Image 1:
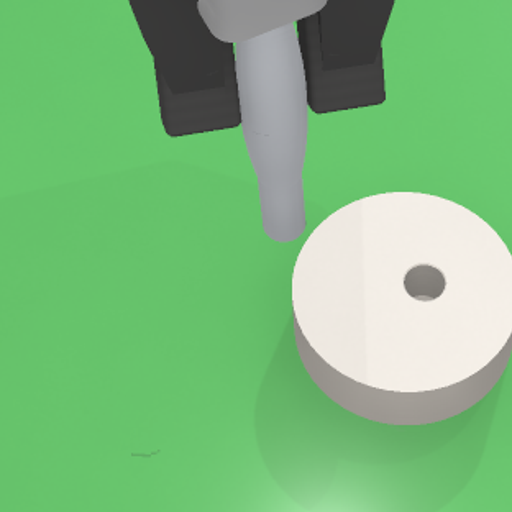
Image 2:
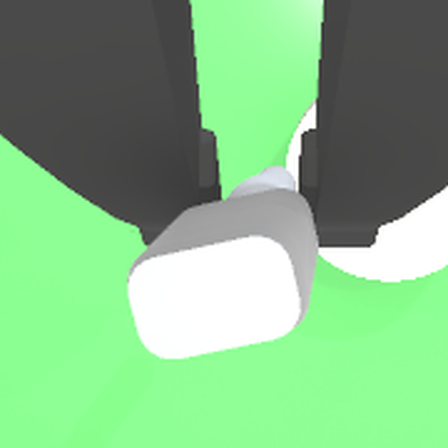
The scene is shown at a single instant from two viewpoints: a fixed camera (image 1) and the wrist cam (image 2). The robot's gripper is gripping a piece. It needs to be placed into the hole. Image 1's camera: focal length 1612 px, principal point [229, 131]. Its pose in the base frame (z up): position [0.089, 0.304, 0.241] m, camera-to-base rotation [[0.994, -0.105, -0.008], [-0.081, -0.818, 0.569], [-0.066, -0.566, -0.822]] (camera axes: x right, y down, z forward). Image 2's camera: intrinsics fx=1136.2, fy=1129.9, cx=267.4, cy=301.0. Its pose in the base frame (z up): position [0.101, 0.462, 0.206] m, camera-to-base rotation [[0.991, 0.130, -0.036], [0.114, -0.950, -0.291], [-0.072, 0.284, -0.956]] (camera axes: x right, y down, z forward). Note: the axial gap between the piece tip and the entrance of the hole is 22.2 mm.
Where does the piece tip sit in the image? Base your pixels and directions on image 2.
[275, 186]
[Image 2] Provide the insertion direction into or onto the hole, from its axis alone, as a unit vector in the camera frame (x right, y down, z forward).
[0.07, -0.28, 0.96]
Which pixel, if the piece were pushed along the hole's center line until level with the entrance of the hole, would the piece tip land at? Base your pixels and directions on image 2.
[284, 162]
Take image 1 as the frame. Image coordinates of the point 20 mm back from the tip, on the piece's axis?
[276, 143]
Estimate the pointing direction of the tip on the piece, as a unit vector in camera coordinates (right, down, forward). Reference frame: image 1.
[0.08, 0.61, 0.79]
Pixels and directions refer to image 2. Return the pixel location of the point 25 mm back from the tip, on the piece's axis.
[262, 209]
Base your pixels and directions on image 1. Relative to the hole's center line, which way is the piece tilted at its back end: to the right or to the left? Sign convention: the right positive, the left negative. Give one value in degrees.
-1
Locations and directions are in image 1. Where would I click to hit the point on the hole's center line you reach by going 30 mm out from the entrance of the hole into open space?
[431, 181]
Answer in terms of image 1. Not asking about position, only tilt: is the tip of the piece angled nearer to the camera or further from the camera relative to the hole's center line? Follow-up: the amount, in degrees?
3° nearer
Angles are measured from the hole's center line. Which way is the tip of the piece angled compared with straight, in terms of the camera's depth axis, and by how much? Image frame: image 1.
Toward the camera, 3°
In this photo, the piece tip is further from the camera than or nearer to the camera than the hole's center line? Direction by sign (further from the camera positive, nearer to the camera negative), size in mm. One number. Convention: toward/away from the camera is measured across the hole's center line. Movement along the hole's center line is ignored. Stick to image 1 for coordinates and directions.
-3
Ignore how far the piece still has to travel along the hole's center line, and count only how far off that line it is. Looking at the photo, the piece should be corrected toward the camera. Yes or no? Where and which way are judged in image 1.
No
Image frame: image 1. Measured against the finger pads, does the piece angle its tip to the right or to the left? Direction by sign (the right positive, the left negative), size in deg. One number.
4
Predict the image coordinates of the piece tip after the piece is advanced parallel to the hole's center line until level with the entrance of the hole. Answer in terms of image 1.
[289, 296]
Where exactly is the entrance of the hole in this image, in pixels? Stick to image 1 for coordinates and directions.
[424, 282]
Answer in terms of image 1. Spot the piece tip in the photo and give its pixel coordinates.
[284, 225]
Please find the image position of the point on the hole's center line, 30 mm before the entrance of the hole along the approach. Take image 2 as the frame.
[420, 214]
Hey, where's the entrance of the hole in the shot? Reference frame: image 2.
[410, 177]
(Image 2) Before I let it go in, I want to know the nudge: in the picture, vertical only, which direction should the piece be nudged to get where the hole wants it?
Down
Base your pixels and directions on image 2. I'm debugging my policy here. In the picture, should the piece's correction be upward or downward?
Downward
